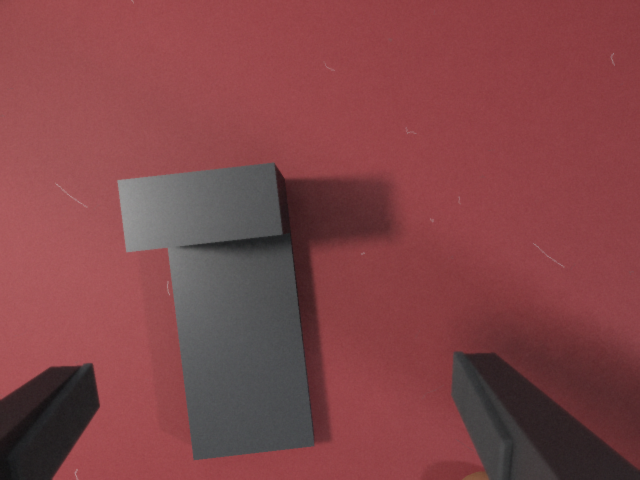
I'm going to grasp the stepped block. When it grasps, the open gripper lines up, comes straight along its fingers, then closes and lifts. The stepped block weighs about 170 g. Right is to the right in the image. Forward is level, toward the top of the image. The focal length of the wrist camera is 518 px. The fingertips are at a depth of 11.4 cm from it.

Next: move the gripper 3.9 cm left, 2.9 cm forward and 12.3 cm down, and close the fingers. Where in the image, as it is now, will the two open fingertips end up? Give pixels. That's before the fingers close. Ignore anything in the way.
[124, 238] and [295, 233]

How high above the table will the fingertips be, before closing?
2.7 cm

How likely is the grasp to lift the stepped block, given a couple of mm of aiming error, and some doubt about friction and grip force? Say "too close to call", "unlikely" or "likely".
likely
